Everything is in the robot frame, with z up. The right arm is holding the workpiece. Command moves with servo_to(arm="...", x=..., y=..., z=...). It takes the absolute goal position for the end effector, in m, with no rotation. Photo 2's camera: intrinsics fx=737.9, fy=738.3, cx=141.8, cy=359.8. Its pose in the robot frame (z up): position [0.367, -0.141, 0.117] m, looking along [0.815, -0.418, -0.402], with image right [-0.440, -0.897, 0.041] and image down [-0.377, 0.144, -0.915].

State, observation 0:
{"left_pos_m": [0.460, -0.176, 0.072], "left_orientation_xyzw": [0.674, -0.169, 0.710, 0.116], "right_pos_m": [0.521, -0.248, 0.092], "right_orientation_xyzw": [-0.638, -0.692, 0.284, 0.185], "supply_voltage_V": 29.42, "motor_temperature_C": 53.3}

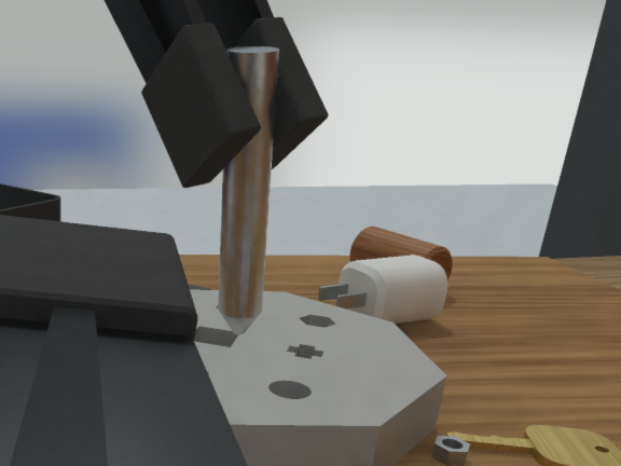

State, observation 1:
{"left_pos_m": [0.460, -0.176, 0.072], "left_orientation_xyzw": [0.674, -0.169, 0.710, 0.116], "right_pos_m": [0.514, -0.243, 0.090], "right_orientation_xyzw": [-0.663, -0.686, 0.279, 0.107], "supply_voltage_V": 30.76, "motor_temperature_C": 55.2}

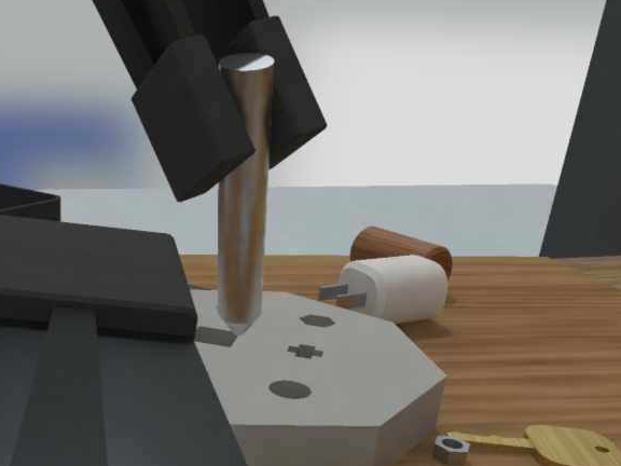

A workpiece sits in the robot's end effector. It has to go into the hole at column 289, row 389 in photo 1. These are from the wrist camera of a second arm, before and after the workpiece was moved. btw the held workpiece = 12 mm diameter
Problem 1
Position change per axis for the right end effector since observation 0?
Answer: [-0.007, 0.005, -0.002]
